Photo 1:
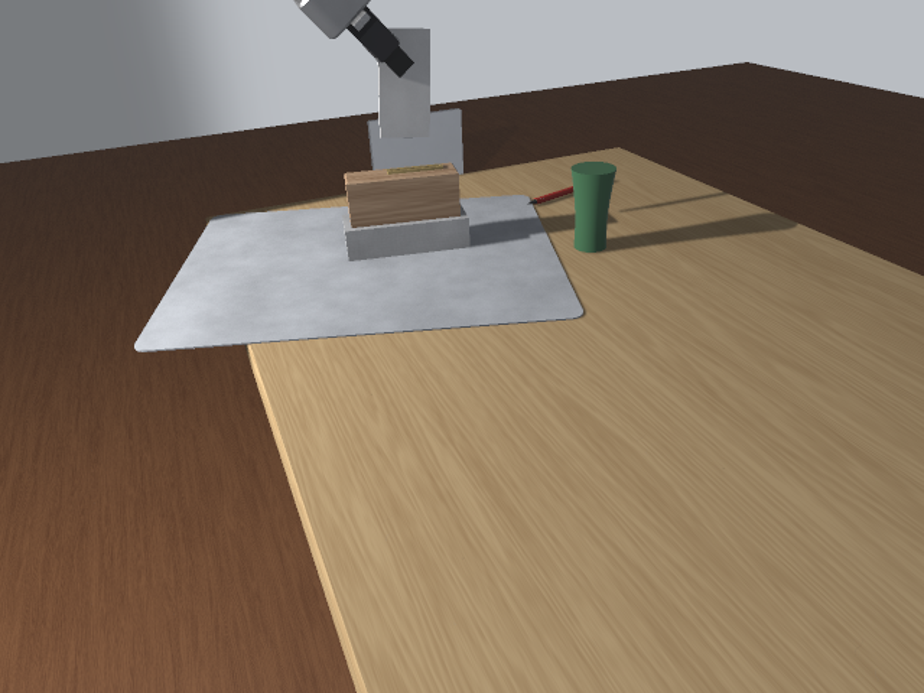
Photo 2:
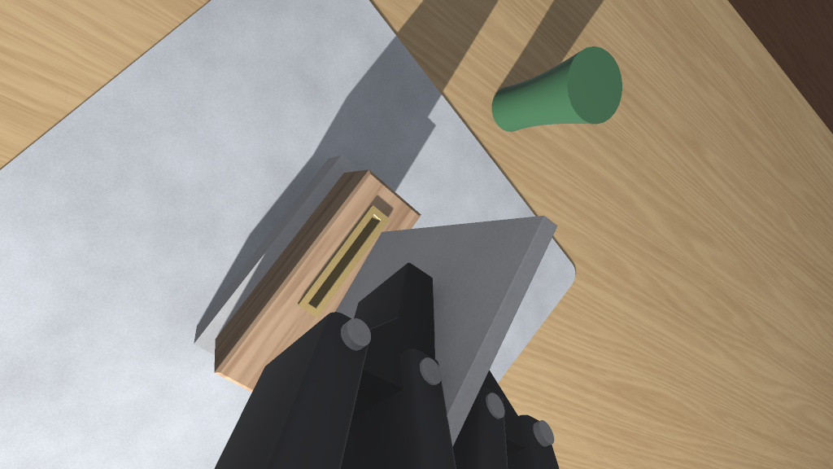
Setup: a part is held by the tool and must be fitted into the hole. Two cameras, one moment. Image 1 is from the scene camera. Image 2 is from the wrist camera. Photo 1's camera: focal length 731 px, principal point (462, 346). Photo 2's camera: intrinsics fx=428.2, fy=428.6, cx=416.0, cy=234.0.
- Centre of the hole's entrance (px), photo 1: (414, 167)
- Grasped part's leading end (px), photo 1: (404, 137)
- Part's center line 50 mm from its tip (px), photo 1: (404, 78)
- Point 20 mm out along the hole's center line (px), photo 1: (413, 146)
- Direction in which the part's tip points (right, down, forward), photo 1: [-0.02, 0.91, 0.41]
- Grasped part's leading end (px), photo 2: (354, 287)
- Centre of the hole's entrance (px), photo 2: (345, 260)
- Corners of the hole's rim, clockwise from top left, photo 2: (373, 215), (380, 220), (316, 308), (308, 303)
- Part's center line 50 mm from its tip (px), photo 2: (406, 305)
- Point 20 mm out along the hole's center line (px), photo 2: (359, 268)
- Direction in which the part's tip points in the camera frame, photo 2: [-0.39, 0.03, 0.92]
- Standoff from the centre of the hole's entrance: 28.4 mm
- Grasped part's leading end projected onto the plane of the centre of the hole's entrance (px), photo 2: (335, 273)
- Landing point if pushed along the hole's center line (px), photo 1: (407, 168)
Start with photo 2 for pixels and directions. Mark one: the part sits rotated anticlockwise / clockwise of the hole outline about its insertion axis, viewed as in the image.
anticlockwise
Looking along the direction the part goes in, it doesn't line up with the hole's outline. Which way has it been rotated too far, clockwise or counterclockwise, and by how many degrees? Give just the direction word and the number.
counterclockwise 5
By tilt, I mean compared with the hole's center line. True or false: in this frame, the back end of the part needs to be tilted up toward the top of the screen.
False
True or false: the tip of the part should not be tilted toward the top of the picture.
False
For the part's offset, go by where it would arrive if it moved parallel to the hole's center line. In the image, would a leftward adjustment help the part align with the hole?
No
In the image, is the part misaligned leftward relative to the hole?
Yes
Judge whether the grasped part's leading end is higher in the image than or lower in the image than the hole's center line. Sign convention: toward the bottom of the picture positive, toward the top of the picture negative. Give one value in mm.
5.2
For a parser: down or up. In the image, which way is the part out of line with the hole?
down
